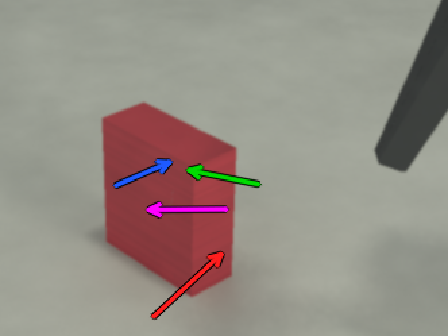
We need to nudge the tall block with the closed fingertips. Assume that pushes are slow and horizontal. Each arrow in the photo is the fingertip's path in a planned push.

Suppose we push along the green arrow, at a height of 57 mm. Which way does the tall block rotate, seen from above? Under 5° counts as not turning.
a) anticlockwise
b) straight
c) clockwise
c

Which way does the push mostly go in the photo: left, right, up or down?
left

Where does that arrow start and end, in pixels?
From (258, 184) to (189, 170)
